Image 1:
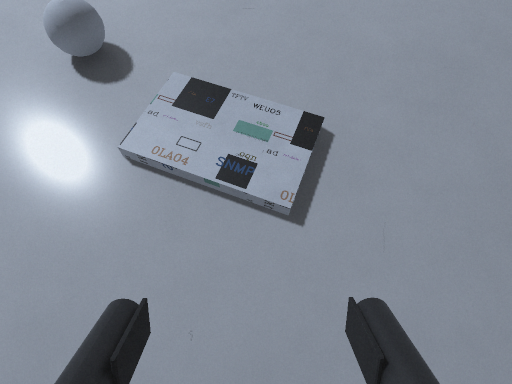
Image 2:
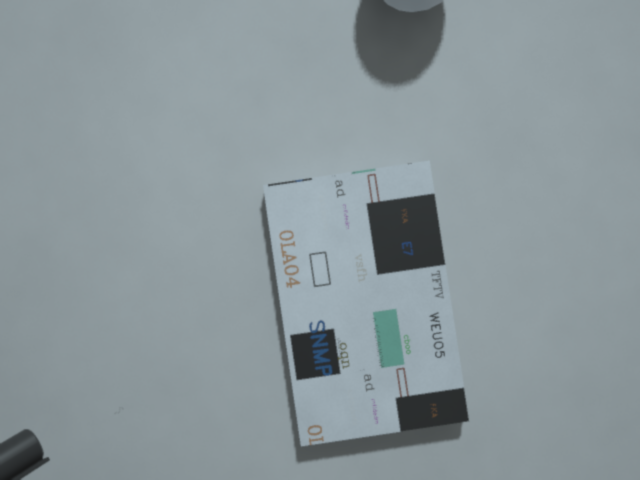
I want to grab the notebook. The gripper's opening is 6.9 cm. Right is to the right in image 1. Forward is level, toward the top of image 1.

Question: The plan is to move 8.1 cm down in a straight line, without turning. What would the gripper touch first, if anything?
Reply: The table
